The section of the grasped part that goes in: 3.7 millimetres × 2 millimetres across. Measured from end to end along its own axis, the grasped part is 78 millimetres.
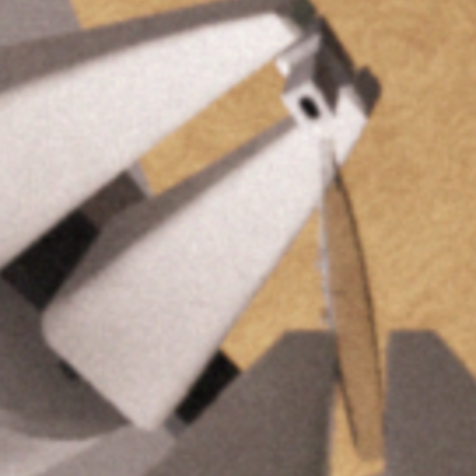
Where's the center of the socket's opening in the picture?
(309, 108)
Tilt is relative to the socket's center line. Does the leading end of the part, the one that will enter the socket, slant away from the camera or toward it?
away
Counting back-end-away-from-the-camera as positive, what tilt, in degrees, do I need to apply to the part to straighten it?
5 degrees
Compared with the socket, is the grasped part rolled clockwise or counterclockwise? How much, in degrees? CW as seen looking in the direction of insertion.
Hard to tell from this view: somewhere between 41 degrees clockwise and 6 degrees clockwise. A closer look or another angle would help.
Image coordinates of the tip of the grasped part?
(325, 145)
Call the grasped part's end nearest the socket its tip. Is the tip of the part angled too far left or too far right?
Too far left
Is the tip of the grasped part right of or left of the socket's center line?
right
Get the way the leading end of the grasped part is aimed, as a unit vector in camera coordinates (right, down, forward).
[-0.10, -0.49, 0.87]
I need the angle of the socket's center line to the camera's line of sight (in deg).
23
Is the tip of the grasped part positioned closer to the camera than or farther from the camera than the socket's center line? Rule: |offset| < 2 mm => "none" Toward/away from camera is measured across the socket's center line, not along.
none
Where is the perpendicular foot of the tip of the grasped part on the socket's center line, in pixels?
(305, 138)
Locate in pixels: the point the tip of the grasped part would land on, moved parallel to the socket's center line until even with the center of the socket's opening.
(329, 115)
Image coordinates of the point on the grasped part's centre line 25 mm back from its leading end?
(336, 217)
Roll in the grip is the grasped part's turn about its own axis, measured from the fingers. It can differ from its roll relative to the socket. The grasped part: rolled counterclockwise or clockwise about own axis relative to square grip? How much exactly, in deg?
Unclear from this view: probably between 11 degrees clockwise and 24 degrees counterclockwise. A closer look or another angle would help.
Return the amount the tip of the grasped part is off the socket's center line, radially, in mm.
3
